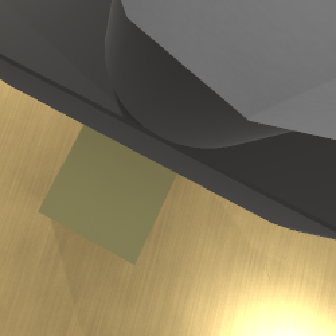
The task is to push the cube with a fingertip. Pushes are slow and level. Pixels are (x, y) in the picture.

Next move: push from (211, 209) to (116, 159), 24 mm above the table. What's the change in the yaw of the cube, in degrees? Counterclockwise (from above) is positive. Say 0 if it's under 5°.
23
